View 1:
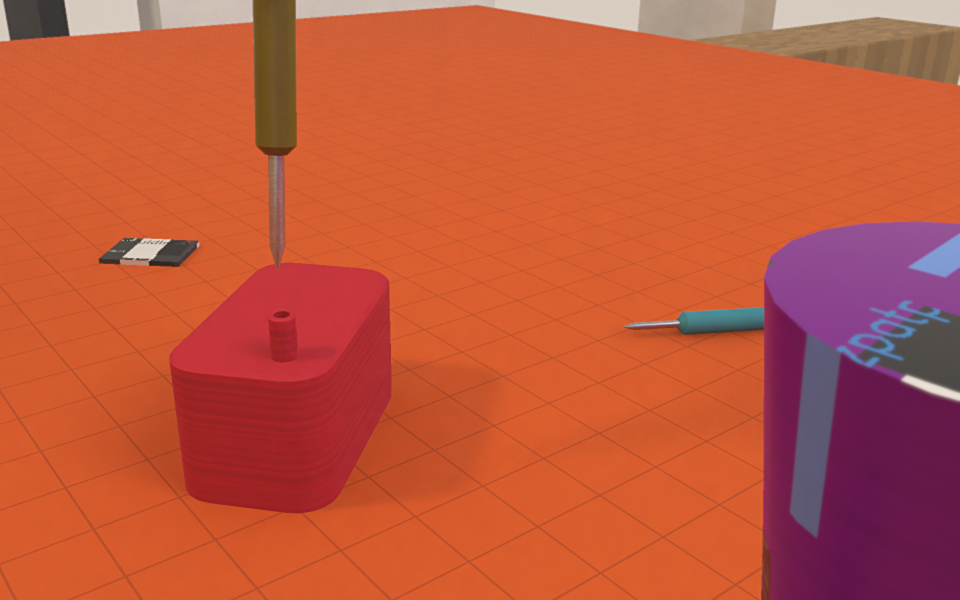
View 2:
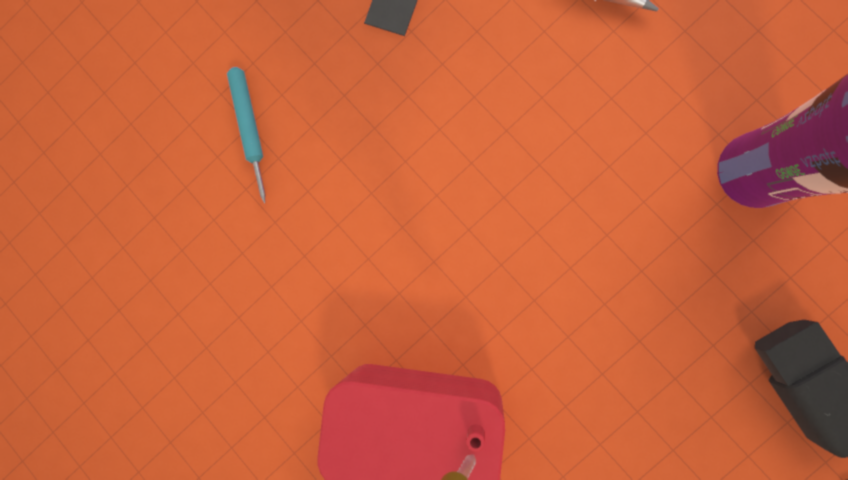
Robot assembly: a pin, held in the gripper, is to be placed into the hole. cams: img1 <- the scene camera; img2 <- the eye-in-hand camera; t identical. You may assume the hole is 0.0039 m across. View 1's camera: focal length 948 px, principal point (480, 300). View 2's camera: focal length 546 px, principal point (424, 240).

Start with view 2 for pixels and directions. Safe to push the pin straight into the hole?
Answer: Not yet. Swing the pin's rear end 9.3° to the right, pivoting on its tip. Then push it straight in.
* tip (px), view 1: (277, 269)
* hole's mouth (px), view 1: (281, 314)
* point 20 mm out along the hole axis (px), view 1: (275, 232)
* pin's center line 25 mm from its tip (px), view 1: (276, 157)
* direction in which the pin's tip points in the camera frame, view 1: [-0.04, 0.97, 0.25]
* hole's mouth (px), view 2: (475, 443)
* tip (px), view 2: (473, 455)
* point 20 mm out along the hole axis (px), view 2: (474, 464)
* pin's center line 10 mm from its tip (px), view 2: (467, 465)
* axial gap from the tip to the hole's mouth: 11.1 mm
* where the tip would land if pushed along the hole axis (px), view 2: (474, 443)
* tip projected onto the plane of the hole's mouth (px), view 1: (280, 313)
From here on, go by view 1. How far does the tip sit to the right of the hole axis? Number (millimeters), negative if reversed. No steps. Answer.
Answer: -0.1
